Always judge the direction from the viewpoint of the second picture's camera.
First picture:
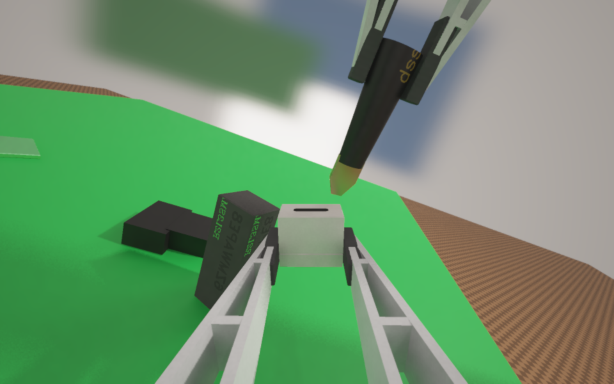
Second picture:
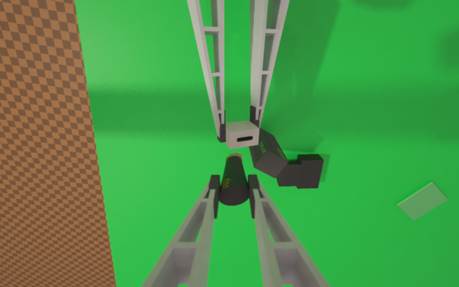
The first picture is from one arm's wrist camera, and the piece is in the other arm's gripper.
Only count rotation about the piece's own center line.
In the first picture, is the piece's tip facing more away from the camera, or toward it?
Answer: Away
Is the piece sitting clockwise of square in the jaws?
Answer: No
